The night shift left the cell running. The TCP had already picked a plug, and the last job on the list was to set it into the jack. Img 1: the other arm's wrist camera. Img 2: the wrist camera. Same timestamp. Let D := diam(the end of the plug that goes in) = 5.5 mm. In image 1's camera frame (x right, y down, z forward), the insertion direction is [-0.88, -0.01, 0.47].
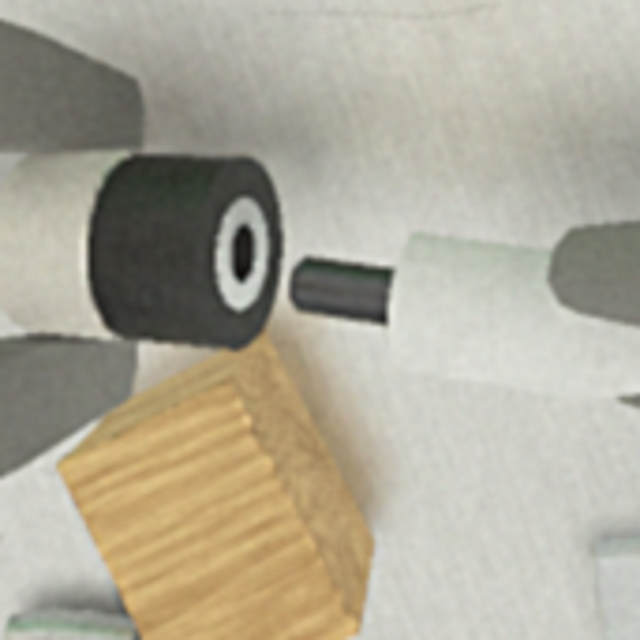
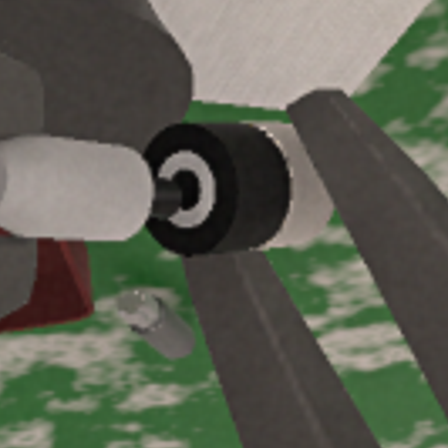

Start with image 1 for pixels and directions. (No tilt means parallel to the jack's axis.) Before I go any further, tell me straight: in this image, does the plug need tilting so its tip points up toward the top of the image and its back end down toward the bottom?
No
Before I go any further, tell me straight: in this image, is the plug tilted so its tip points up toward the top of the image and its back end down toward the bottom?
Yes
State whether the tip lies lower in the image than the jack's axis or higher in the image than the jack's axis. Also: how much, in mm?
lower, 2.4 mm
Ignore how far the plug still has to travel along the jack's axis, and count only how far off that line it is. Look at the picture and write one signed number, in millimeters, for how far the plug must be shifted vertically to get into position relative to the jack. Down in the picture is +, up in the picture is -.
-2.4 mm
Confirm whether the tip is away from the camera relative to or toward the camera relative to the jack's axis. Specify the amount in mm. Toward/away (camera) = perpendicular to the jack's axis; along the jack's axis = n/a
toward, 1.8 mm
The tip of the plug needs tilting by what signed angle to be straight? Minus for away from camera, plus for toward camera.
-4.7°
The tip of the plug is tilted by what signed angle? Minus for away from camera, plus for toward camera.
+4.7°
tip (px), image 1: x=295, y=282
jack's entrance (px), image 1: x=242, y=253
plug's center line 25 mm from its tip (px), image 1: x=565, y=324
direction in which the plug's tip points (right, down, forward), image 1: [-0.91, -0.10, 0.40]
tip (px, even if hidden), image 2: x=169, y=198
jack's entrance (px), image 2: x=185, y=189
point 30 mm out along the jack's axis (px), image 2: x=26, y=197
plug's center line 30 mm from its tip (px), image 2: x=9, y=183
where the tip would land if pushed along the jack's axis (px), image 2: x=201, y=196
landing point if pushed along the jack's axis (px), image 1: x=232, y=278
